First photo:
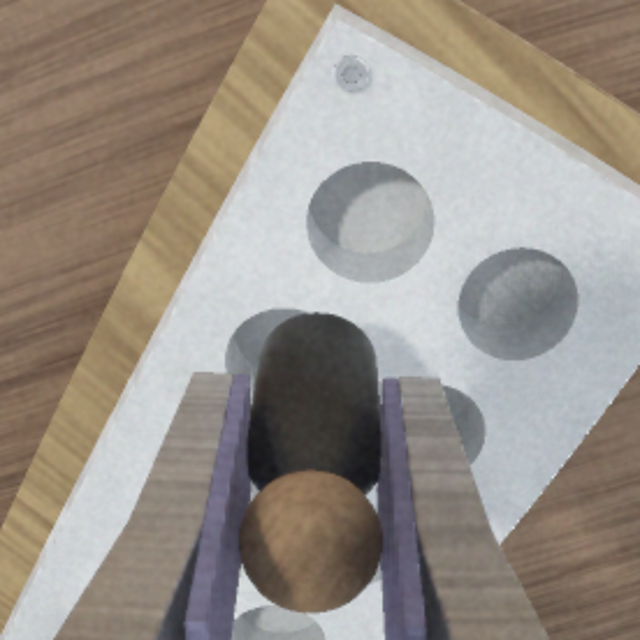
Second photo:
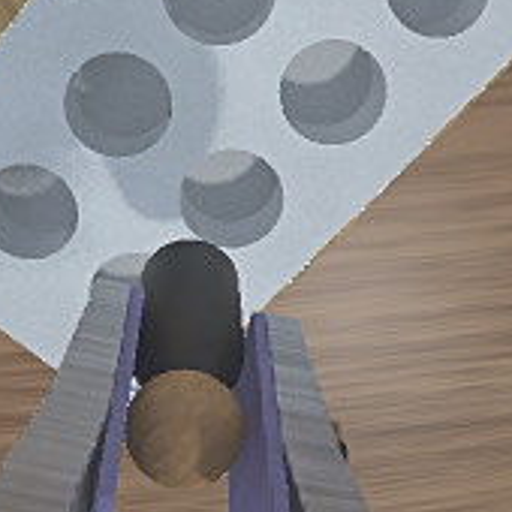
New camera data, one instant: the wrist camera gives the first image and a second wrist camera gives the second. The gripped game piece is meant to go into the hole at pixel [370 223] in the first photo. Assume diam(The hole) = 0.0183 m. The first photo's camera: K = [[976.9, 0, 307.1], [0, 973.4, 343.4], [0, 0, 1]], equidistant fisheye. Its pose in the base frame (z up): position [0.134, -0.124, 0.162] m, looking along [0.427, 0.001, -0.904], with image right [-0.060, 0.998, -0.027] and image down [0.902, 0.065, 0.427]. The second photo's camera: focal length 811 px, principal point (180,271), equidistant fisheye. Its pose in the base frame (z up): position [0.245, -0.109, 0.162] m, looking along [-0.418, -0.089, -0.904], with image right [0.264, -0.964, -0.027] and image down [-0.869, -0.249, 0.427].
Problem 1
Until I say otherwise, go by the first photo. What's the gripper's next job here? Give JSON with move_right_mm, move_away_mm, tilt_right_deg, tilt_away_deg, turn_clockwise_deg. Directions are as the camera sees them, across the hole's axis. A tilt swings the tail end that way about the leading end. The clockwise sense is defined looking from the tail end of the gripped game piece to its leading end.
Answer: {"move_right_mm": 7.6, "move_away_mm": -13.4, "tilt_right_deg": 0, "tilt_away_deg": 0, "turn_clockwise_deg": 0}
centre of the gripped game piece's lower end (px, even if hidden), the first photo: (317,365)
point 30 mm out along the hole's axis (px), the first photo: (379,306)
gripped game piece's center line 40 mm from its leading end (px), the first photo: (310,552)
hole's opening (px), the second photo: (137,298)
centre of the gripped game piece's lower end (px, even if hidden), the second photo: (189,283)
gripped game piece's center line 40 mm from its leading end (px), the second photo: (183,438)
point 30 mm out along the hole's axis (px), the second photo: (123,388)
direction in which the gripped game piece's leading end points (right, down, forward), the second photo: [0.03, -0.43, 0.90]
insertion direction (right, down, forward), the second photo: [0.03, -0.43, 0.90]
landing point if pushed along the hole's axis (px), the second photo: (191,238)
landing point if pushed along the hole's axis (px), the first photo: (319,311)
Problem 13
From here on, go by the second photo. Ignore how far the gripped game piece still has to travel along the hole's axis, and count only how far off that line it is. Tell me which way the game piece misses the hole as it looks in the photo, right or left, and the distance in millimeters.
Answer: Right, 8.5 millimeters
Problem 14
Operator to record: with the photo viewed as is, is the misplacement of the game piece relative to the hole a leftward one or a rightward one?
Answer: Rightward
